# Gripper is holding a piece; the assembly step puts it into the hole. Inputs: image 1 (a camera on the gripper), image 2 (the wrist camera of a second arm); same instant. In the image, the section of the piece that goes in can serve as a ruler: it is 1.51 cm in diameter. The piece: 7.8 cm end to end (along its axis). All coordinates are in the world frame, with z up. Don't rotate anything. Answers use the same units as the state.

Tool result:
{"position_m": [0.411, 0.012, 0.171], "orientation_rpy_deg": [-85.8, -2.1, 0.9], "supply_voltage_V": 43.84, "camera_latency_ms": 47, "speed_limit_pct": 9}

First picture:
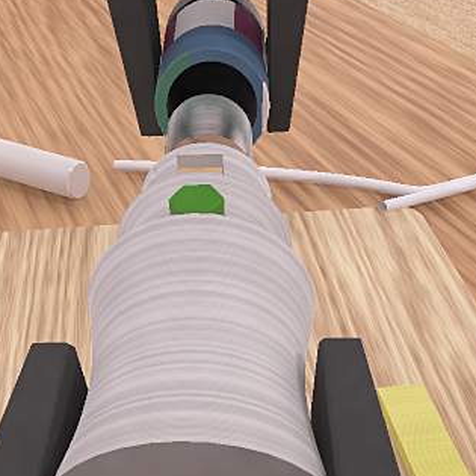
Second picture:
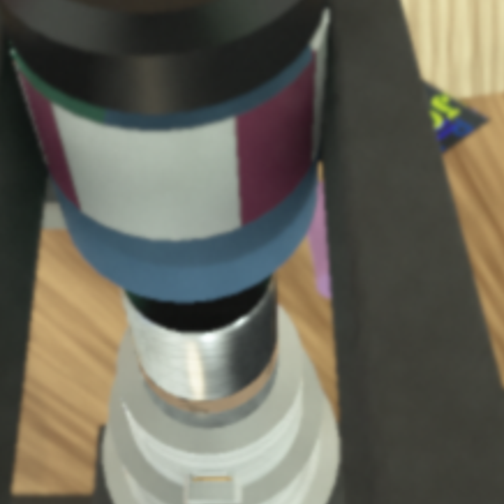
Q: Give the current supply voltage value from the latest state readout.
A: 43.84 V
